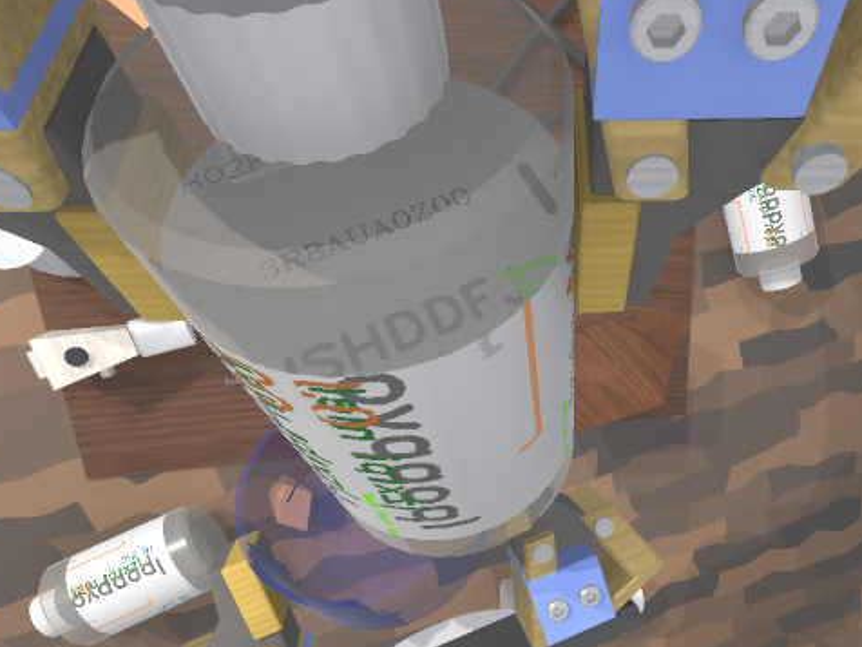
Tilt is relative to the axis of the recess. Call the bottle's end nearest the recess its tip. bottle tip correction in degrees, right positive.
2
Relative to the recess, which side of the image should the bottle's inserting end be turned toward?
Right
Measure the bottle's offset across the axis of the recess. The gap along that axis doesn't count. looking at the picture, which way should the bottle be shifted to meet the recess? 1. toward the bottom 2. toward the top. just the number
1
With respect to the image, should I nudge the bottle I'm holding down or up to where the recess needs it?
down
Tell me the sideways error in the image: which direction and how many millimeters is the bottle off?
Right, 22 mm
